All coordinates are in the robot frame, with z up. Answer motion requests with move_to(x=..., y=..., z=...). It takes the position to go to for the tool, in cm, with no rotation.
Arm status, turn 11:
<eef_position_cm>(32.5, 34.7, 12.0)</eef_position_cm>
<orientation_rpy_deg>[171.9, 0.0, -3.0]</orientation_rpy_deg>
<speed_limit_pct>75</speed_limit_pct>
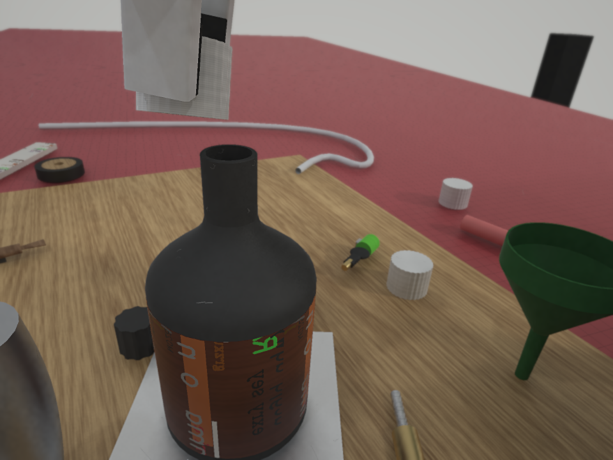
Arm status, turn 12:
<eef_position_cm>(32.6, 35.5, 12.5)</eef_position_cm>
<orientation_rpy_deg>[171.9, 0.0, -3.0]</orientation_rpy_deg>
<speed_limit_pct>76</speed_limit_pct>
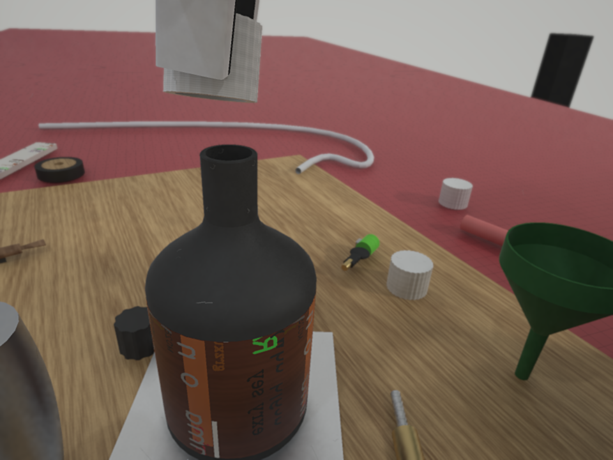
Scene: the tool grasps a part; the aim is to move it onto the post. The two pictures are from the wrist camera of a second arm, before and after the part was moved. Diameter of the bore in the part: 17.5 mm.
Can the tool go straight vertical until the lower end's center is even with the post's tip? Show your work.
Now at (32.6, 35.5, 12.5)
Move by (0.0, 0.0, -1.5)
x: 32.6 + 0.0 = 32.6
y: 35.5 + 0.0 = 35.5
z: 12.5 - 1.5 = 11.0
=> move_to(x=32.6, y=35.5, z=11.0)
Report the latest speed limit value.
76%
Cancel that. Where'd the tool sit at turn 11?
(32.5, 34.7, 12.0)
